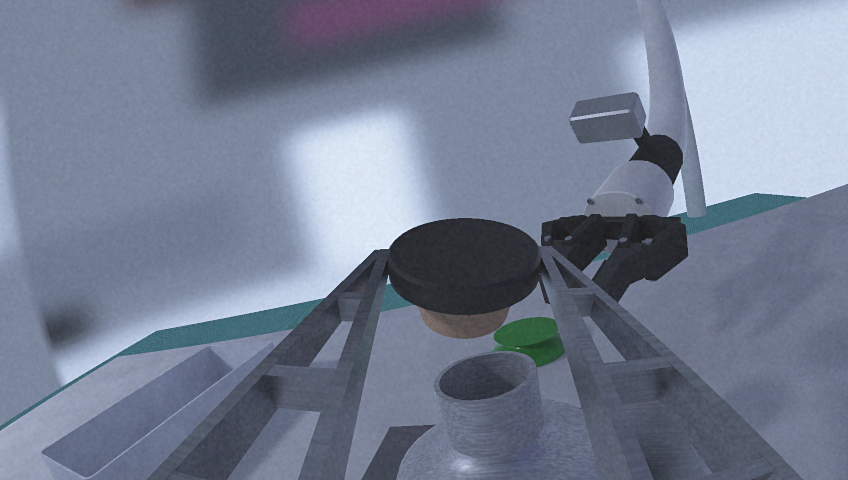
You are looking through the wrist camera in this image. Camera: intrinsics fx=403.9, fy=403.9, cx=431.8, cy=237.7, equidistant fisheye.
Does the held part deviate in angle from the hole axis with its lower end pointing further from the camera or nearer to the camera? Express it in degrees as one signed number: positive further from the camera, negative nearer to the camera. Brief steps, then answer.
If it were straight, the held part would be seen about 71° from end-on
It's seen about 54° from end-on
Its rear end leans 71 - 54 = 17° nearer to the camera, so its lower end points further from the camera
Answer: 17
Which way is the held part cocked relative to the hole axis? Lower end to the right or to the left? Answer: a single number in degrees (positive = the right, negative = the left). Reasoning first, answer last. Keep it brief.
Lower end at (464, 311)
20 mm back along its center line: (464, 255)
If it were straight, that would be at (450, 251)
The difference has a component of 12.3 px to the right
At about 3.35 px/mm, that's 12.3 / 3.35 = 3.7 mm
Its rear end leans asin(3.7 / 20) = 11° that way, so its lower end points to the left
Answer: -11
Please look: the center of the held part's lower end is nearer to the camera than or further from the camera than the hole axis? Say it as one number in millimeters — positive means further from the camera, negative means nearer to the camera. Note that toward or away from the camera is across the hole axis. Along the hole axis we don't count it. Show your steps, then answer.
Lower end at (464, 311), hole at (484, 374)
Gap along the axis ≈ 26.2 mm
Pushed straight in, it lands at (480, 382)
Its miss has a component of 6.1 px nearer to the camera
Scale that way ≈ 1.37 px/mm
Offset = 6.1 / 1.37 = 4.5 mm
Answer: -4.5
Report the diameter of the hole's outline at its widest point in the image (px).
93 px
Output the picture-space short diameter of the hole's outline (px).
43 px
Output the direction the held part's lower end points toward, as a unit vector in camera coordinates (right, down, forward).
[0.04, 0.90, 0.43]
